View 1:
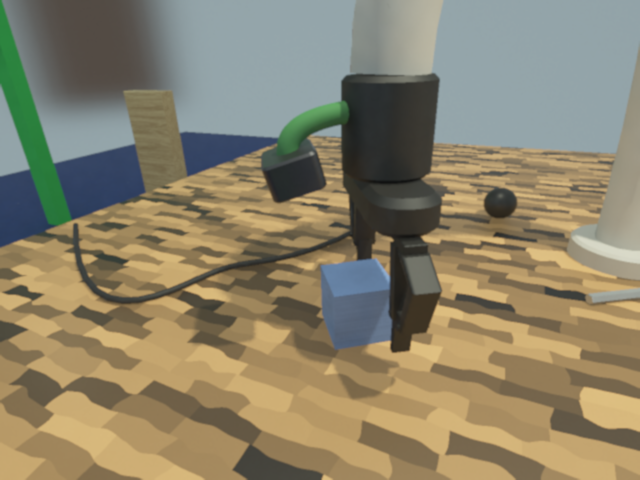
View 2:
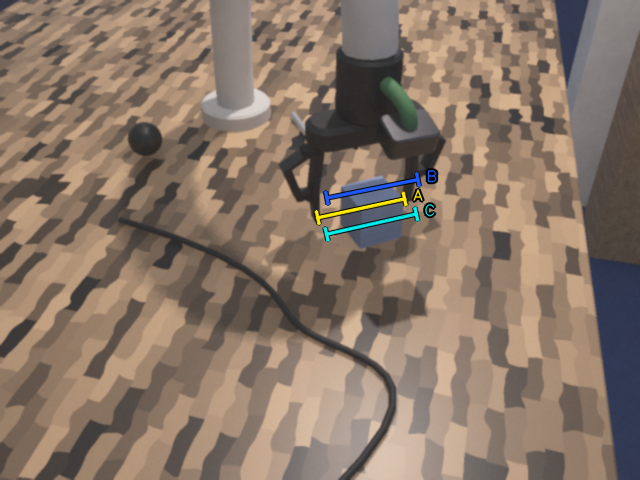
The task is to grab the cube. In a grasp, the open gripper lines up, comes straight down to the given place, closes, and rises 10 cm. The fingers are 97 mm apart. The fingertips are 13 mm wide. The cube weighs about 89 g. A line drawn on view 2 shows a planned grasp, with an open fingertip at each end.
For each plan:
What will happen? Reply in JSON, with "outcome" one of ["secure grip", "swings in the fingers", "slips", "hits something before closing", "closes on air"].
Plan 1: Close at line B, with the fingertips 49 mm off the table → {"outcome": "closes on air"}
